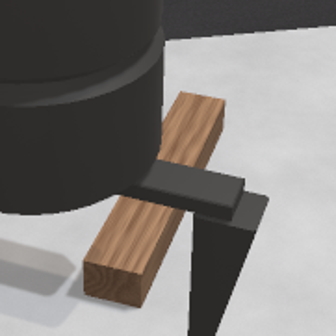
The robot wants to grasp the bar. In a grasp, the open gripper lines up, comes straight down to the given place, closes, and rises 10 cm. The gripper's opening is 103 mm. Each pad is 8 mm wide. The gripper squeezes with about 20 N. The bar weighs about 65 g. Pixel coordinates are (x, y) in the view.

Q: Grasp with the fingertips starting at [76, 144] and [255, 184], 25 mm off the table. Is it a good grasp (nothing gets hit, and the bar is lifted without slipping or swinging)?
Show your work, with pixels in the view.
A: Way in: clear.
Between the pads: nothing. They close 2 mm short of it.
Answer: No.
